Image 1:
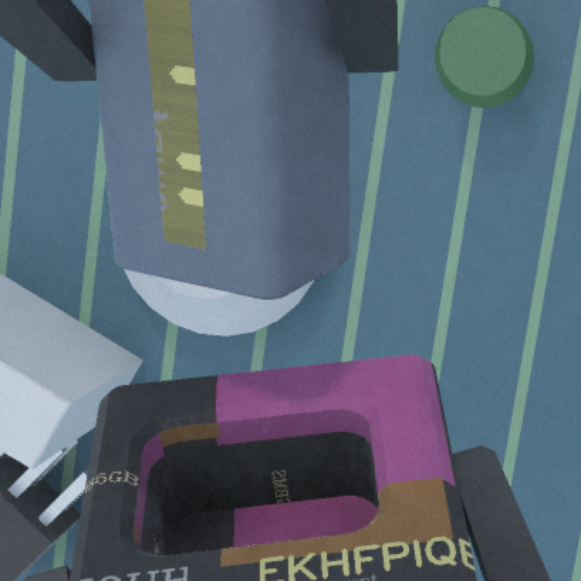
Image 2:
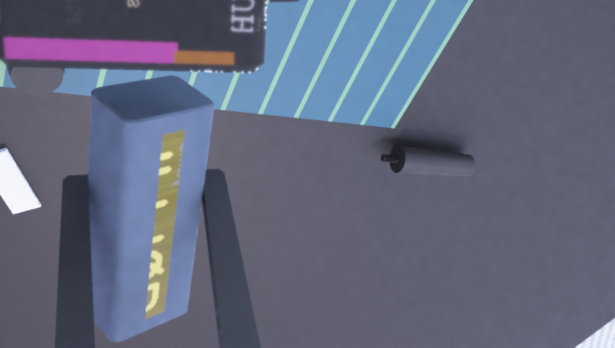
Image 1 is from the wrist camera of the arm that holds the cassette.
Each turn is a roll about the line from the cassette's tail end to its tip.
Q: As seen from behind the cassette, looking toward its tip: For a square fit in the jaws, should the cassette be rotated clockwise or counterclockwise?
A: Counterclockwise

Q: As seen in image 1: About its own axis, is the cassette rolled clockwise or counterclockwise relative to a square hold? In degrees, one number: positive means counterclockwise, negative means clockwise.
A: -26
